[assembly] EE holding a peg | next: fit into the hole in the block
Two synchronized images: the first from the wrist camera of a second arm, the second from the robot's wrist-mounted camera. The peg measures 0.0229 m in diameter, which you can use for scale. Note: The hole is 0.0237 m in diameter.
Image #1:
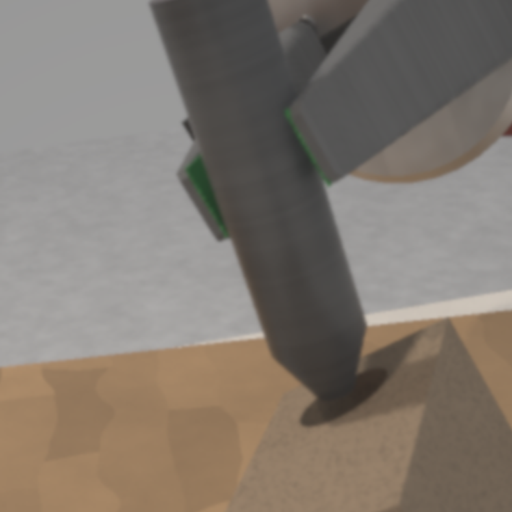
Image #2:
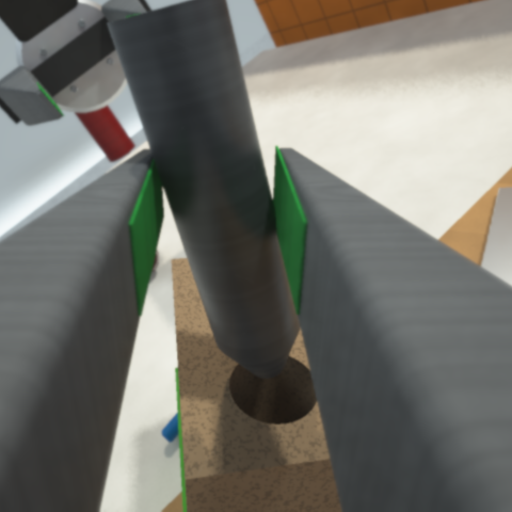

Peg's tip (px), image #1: [335, 391]
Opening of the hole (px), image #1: [343, 397]
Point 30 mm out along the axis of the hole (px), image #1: [277, 289]
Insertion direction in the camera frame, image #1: [0.53, 0.80, 0.28]
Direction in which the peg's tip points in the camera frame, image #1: [0.32, 0.85, 0.42]
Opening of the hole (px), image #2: [273, 385]
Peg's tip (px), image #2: [268, 365]
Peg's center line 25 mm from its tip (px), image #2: [247, 292]
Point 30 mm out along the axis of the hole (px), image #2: [278, 294]
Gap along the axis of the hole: 3.4 mm
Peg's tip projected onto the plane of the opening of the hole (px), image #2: [267, 374]
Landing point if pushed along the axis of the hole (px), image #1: [343, 403]

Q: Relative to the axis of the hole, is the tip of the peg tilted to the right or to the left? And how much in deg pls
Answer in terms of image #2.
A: 14.1 degrees right

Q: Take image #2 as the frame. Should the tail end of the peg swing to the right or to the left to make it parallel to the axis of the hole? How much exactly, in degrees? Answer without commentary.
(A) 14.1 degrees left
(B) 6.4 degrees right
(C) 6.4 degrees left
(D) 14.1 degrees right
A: D

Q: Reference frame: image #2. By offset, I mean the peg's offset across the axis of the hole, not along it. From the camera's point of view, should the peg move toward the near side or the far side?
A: Toward the near side.

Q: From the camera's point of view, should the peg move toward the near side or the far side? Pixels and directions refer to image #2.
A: Toward the near side.
